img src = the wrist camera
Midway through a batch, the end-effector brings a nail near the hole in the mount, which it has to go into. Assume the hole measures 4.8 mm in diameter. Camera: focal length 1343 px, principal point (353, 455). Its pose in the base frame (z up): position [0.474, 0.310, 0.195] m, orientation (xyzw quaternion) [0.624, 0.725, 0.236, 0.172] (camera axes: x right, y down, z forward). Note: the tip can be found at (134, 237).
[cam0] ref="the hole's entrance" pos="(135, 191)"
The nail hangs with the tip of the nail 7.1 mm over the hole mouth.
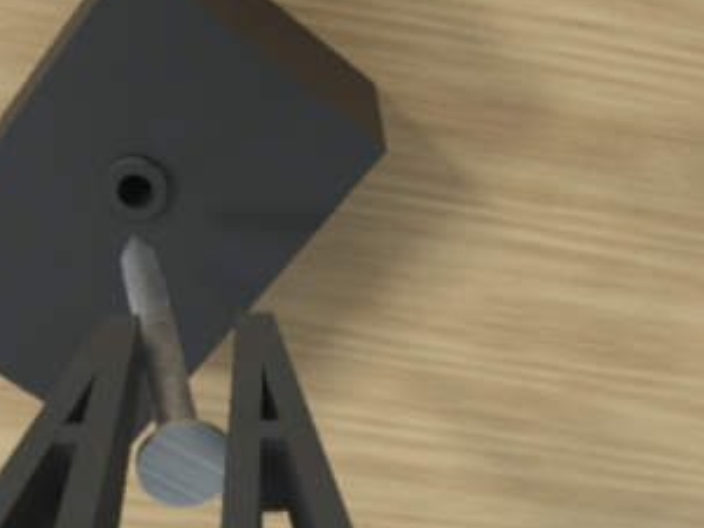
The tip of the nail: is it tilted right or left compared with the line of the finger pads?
Left
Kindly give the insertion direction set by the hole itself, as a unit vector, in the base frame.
[0.00, 0.00, -1.00]
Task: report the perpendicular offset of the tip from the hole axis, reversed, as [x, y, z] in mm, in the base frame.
[-3.2, -0.8, 0.0]
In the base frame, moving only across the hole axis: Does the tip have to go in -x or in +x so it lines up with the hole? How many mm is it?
3 mm -x
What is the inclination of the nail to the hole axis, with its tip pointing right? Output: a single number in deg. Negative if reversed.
-11
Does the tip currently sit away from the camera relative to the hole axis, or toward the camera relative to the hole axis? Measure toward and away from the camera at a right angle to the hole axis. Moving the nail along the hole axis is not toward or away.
Away
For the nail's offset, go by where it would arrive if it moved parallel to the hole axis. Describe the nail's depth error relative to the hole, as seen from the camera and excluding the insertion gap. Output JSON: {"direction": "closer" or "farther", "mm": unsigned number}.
{"direction": "farther", "mm": 3}
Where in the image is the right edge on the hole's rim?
(153, 196)
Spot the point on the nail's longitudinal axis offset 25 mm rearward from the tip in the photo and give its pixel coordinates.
(155, 331)
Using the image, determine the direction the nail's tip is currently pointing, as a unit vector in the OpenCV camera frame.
[-0.23, -0.56, 0.80]
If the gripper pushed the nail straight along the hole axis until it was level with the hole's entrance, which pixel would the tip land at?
(139, 214)
